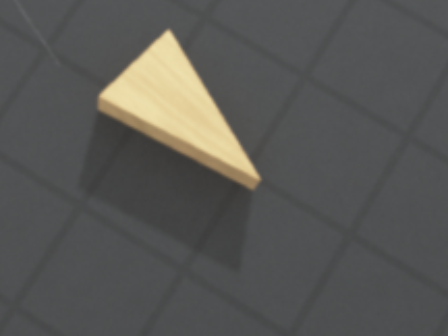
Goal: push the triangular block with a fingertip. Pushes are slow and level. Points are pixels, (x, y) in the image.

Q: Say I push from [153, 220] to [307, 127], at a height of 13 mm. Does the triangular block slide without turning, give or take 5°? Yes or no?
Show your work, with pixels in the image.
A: In the image, it goes mostly right.
The center of mass is at [173, 107].
The push's line passes below the center of mass.
Pushing right, below the center of mass, turns it counterclockwise.
Answer: No
